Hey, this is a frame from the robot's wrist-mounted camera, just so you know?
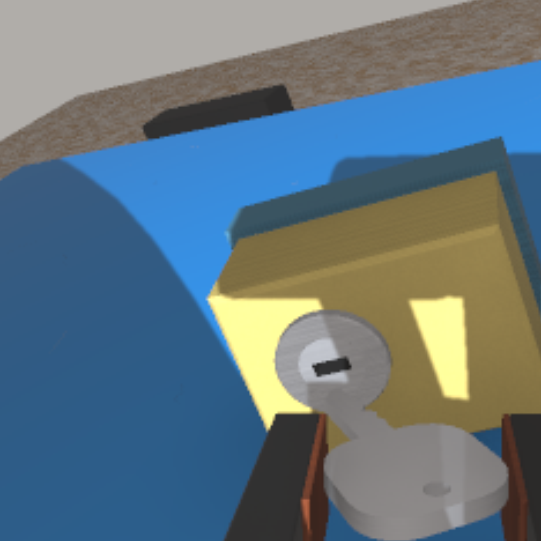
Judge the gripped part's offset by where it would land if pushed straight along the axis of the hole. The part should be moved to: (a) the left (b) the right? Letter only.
a
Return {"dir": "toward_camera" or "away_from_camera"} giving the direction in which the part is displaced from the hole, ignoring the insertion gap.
{"dir": "away_from_camera"}
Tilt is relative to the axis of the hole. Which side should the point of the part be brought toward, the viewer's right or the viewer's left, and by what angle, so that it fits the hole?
The viewer's right, 25.3°
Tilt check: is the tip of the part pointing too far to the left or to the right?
left
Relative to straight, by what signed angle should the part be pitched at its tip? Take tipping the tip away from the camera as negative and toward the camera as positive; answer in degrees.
+21.0°
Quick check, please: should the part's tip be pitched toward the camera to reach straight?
Yes
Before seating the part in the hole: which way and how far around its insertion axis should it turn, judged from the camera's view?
counterclockwise 18.1°
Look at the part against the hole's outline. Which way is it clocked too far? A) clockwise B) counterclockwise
A
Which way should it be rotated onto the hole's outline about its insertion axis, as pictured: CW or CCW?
CCW
